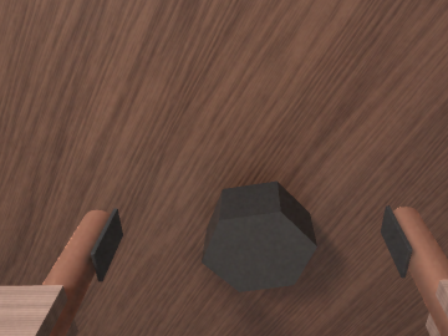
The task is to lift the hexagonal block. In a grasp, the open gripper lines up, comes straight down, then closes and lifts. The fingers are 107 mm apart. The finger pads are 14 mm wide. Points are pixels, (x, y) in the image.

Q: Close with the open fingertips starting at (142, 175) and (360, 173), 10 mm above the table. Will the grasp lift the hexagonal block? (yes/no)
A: no
